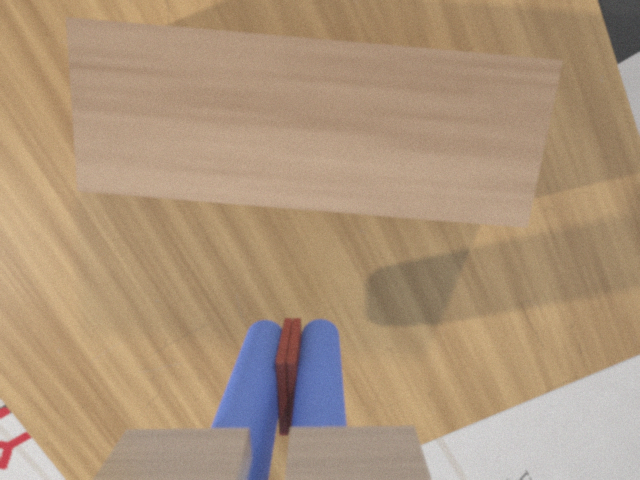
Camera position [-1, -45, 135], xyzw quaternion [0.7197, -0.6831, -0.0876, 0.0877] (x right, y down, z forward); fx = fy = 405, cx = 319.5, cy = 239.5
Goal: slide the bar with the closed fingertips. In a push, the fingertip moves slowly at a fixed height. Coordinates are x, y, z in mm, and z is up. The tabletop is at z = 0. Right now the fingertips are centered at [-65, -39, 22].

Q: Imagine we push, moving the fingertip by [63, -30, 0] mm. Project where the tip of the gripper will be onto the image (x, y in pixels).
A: [414, 144]

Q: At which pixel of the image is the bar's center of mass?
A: [311, 129]

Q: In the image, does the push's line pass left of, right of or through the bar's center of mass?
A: Right of it

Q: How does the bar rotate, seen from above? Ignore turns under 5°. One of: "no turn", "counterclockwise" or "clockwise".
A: counterclockwise

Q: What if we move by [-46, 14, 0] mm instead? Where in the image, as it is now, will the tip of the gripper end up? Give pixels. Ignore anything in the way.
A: [246, 471]

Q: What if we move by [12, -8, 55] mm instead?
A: [319, 451]

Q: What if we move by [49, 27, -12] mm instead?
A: [213, 181]
